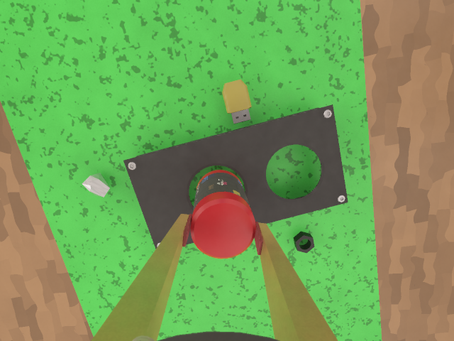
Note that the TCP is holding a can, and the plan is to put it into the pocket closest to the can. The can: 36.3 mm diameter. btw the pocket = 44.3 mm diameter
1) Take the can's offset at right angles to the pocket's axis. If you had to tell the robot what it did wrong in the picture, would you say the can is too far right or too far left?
I'd say it's too far right.
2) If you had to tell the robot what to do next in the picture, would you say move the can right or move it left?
I'd say move it left.
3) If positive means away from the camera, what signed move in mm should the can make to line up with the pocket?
+1.8 mm
